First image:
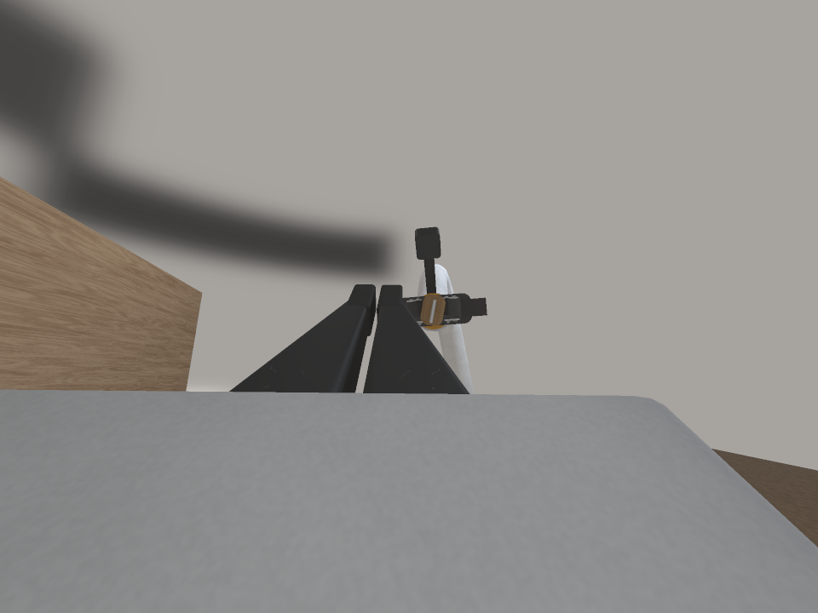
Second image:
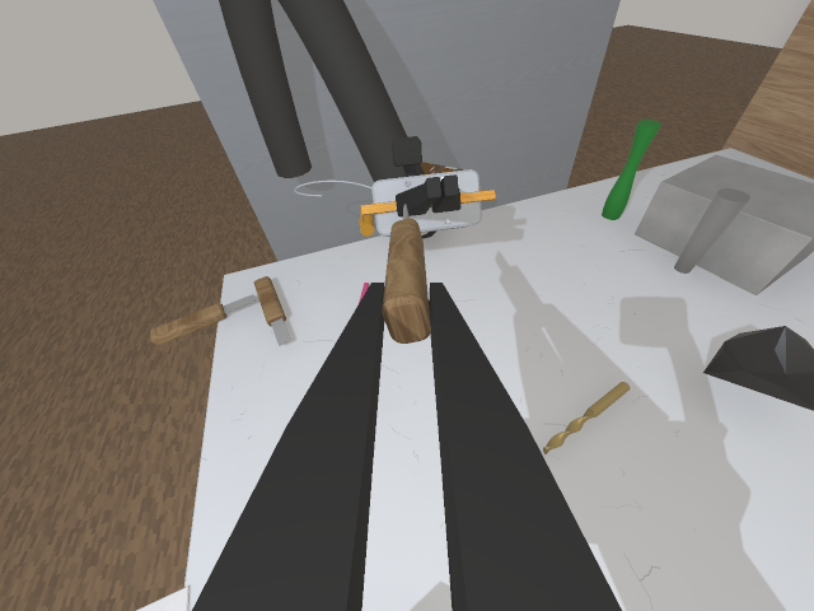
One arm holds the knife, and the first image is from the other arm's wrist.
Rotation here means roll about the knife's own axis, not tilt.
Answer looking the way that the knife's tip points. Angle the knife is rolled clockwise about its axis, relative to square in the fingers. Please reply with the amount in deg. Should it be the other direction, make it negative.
-15
